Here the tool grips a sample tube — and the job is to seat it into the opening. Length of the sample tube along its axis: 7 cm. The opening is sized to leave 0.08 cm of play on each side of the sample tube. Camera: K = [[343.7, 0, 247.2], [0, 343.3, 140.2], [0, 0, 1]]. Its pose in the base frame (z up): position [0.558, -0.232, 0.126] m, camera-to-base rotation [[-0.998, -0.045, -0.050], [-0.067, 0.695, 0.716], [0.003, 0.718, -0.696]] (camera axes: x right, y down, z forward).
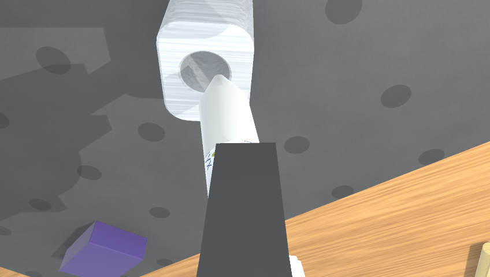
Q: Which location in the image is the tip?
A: [218, 79]
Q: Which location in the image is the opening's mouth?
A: [204, 74]
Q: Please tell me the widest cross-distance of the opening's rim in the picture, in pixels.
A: 50 px
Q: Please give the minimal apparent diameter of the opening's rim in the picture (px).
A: 41 px
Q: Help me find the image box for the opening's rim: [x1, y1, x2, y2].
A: [180, 52, 229, 93]
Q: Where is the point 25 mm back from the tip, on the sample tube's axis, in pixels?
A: [229, 134]
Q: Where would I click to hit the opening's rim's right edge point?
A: [229, 77]
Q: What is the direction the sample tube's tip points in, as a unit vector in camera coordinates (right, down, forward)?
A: [-0.17, -0.71, 0.68]
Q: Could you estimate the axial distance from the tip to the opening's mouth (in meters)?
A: 0.0036 m
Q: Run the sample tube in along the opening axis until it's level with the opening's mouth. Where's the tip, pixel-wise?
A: [219, 72]
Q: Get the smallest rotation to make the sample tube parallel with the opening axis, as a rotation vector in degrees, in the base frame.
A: [0, 9, 0]
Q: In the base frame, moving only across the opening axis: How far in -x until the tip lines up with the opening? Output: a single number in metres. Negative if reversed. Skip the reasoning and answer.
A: -0.0047
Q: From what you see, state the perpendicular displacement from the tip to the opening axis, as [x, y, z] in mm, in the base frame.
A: [4.7, 1.0, 0.0]
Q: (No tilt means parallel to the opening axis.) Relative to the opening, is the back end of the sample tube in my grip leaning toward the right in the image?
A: Yes
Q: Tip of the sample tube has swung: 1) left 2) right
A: 1
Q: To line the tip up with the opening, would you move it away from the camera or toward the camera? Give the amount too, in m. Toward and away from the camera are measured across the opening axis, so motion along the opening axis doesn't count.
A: away, 0.0015 m
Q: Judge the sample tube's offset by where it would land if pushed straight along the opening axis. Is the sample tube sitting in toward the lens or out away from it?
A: in
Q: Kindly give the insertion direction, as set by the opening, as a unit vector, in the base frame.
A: [0.00, 0.00, -1.00]
